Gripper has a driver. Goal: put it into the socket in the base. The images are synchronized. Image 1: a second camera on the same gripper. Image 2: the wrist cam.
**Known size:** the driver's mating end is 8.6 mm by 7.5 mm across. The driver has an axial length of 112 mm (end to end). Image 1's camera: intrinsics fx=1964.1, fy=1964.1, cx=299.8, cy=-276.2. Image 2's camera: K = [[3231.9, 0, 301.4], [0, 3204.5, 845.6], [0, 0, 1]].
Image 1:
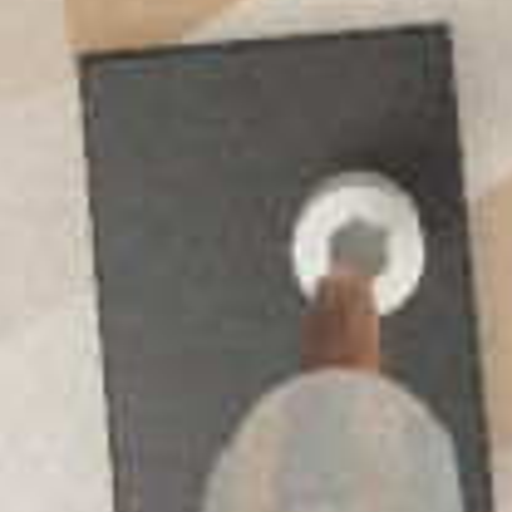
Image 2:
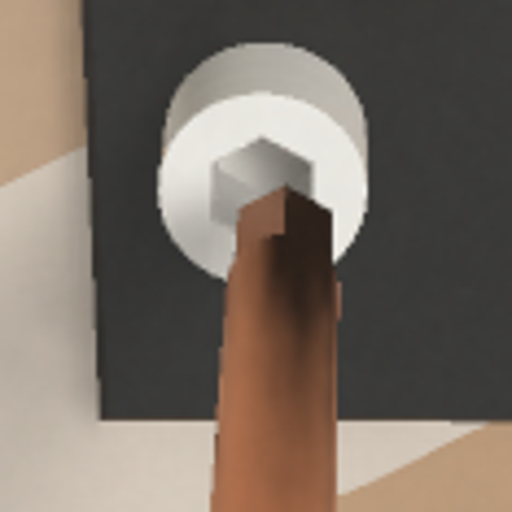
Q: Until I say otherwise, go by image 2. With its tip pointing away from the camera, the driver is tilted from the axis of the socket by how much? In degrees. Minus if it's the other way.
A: 0
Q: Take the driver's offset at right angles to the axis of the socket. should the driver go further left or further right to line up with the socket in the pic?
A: further left
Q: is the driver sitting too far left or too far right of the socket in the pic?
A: too far right
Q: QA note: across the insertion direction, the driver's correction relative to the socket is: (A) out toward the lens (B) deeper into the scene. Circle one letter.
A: B
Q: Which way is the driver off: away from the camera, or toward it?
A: toward
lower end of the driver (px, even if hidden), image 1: (344, 294)
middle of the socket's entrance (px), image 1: (358, 252)
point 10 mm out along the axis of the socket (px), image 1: (358, 269)
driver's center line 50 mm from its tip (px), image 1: (341, 413)
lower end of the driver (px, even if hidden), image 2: (284, 231)
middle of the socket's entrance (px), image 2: (262, 192)
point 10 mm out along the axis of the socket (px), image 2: (259, 242)
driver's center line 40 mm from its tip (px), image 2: (274, 470)
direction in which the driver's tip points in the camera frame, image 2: [0.01, -0.58, 0.82]
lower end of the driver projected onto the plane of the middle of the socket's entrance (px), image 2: (287, 166)
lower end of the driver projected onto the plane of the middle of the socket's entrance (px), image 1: (344, 271)
